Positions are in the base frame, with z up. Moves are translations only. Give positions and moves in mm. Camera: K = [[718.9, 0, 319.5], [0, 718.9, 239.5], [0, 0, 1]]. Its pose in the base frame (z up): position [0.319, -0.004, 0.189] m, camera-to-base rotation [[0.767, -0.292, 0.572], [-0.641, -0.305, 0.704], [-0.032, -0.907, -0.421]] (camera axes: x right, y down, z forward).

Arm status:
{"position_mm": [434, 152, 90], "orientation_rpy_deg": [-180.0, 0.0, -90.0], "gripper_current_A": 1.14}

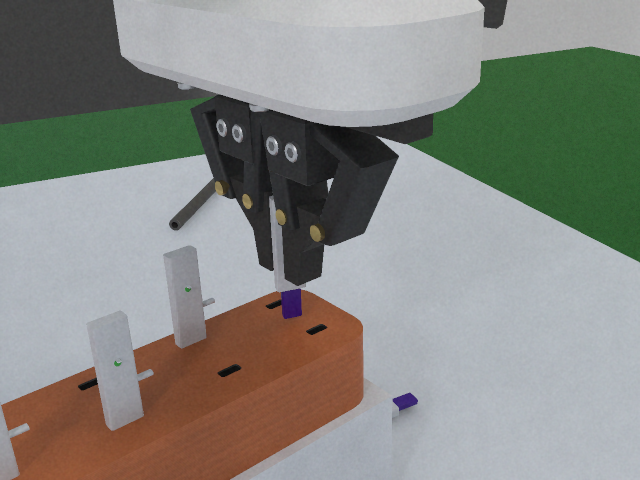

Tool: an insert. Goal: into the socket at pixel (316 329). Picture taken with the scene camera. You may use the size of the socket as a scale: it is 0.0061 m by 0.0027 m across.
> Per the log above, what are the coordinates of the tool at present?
[434, 152, 90]
